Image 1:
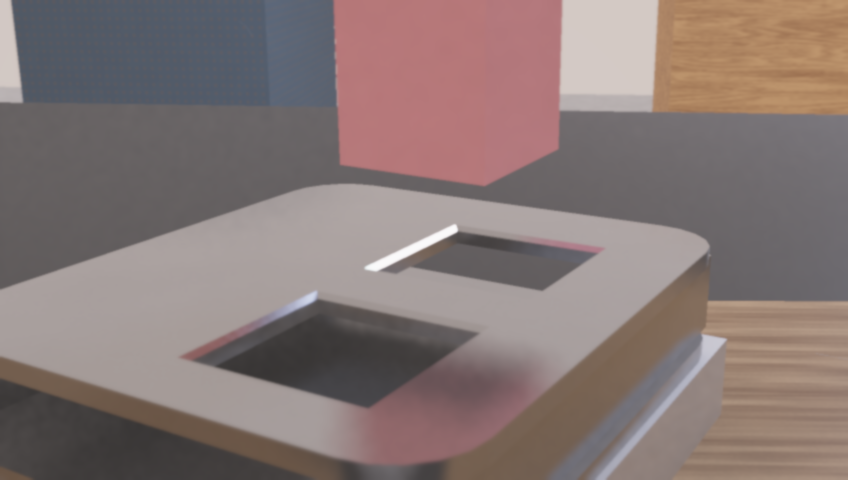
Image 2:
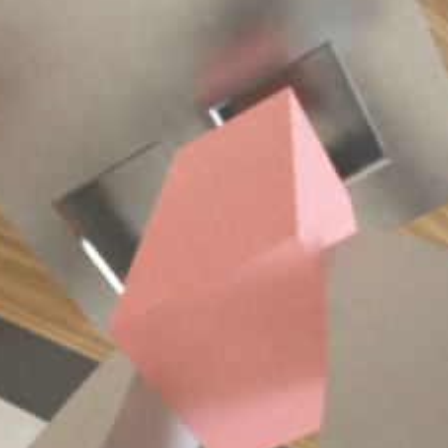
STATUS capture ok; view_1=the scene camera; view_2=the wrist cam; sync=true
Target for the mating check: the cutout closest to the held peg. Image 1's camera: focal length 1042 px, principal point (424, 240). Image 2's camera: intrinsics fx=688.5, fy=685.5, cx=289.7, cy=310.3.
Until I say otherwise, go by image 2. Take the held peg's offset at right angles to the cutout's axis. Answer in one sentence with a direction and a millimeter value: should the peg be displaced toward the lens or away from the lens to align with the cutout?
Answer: It should be displaced 2 mm toward the lens.
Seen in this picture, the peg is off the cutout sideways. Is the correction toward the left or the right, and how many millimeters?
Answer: Toward the right, 10 mm
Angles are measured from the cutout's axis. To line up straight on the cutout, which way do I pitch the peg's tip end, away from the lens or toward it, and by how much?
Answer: Away from the lens, 2°
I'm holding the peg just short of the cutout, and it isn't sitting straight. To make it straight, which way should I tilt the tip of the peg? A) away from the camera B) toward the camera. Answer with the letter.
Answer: A
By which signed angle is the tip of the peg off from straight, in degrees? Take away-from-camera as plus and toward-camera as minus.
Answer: -2°
